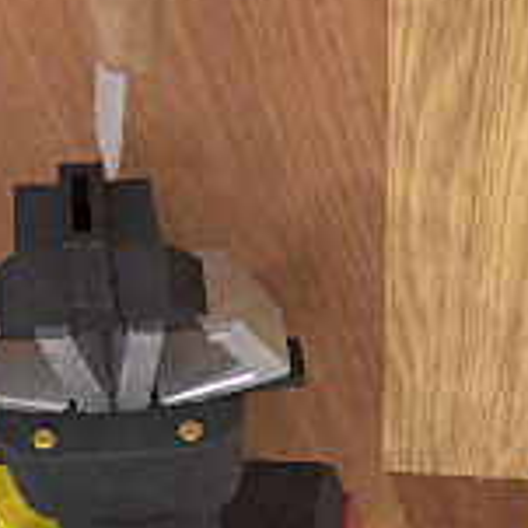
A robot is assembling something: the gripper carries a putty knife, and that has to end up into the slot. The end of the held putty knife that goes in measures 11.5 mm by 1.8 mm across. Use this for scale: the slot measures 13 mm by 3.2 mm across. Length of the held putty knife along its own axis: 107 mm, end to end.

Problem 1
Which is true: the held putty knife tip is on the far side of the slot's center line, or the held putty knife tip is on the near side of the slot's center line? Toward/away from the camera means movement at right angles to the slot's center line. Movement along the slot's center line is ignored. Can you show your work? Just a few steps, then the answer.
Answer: Leading end at [106, 159], slot at [81, 201]
Gap along the axis ≈ 9.9 mm
Pushed straight in, it lands at [109, 189]
Its miss has a component of 8.9 px to the far side
Scale that way ≈ 4.56 px/mm
Offset = 8.9 / 4.56 = 2.0 mm
=> far side
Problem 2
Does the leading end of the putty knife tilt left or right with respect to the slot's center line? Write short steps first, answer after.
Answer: Leading end at [106, 159]
30 mm back along its center line: [112, 50]
If it were straight, that would be at [94, 51]
The difference has a component of 17.9 px right
At about 6.33 px/mm, that's 17.9 / 6.33 = 2.8 mm
Its tail end leans asin(2.8 / 30) = 5° that way, so its leading end points left
=> left
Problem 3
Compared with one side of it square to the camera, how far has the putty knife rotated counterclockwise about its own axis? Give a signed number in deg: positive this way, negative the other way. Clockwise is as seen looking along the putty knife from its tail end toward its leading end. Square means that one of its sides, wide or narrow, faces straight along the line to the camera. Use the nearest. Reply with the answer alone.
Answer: 16
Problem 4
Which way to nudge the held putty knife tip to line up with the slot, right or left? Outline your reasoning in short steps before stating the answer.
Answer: Leading end at [106, 159], slot at [81, 201]
Gap along the axis ≈ 9.9 mm
Pushed straight in, it lands at [109, 189]
Its miss has a component of 30.1 px right
Scale that way ≈ 5.48 px/mm
Offset = 30.1 / 5.48 = 5.5 mm
=> left
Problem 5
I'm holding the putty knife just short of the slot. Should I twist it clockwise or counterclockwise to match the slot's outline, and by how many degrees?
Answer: Clockwise, 10 degrees.
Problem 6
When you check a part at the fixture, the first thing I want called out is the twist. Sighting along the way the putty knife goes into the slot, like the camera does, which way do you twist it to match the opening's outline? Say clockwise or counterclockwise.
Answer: clockwise
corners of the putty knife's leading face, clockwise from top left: [98, 140], [102, 139], [114, 179], [109, 179]
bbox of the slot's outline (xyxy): [71, 172, 91, 232]
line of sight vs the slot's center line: 33°
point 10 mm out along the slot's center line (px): [76, 171]
